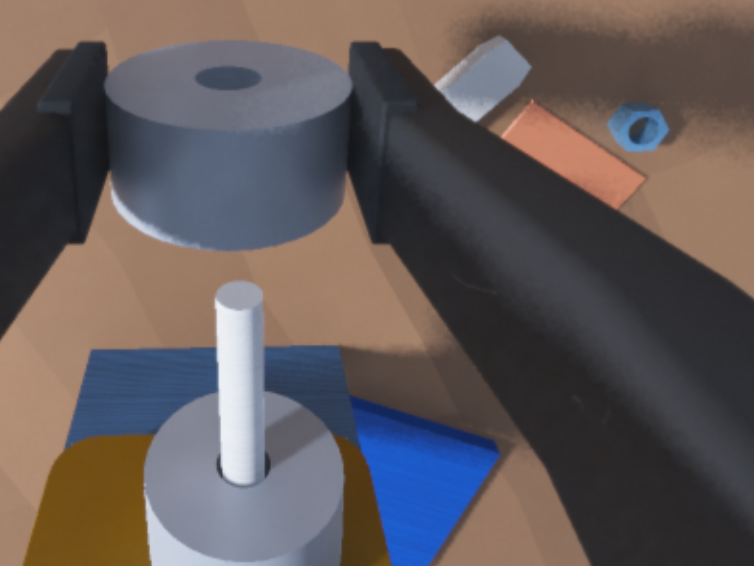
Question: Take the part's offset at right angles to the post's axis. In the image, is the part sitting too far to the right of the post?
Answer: No
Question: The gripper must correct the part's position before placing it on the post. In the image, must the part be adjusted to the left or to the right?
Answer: To the right
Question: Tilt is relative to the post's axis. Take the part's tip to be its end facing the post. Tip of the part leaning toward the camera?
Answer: No
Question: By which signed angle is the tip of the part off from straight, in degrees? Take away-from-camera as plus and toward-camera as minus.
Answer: +2°
